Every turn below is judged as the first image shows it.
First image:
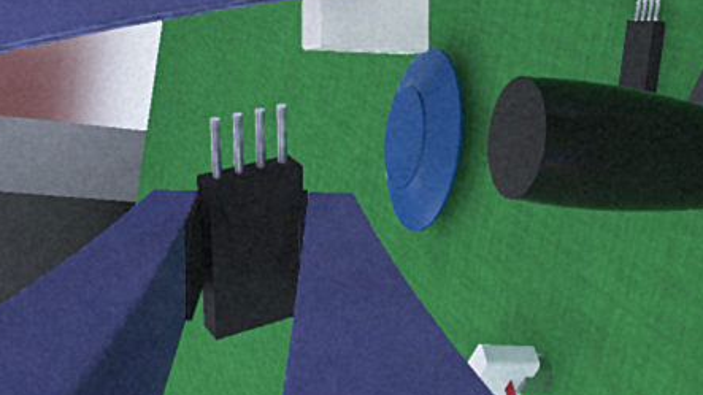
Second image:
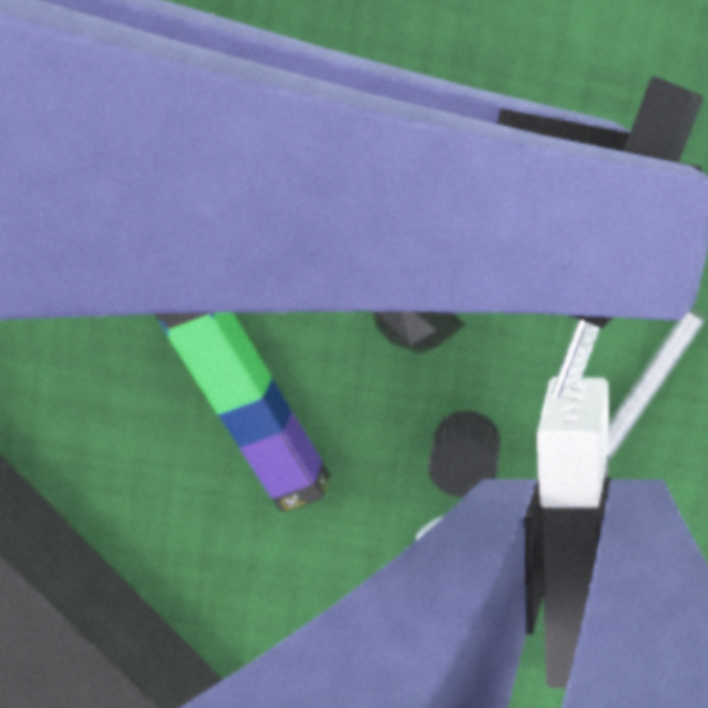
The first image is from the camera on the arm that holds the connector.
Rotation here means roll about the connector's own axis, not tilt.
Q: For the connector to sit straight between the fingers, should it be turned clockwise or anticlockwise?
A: Clockwise

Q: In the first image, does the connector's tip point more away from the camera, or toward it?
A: Toward
